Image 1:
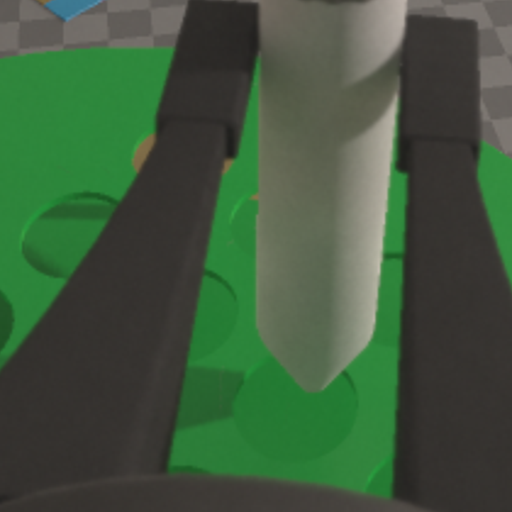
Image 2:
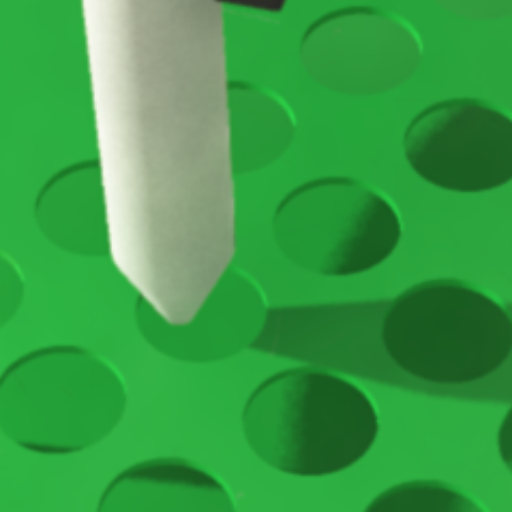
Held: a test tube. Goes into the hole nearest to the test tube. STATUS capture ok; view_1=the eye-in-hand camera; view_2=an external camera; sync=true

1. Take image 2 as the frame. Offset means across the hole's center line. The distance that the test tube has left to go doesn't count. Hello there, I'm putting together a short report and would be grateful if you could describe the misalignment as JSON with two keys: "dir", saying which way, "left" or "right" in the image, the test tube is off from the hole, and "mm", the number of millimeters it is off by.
{"dir": "left", "mm": 4}

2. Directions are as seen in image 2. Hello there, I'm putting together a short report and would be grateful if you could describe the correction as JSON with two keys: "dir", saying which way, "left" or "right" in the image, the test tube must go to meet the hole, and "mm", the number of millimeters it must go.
{"dir": "right", "mm": 4}

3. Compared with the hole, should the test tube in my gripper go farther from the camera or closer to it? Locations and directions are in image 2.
It should go farther from the camera.
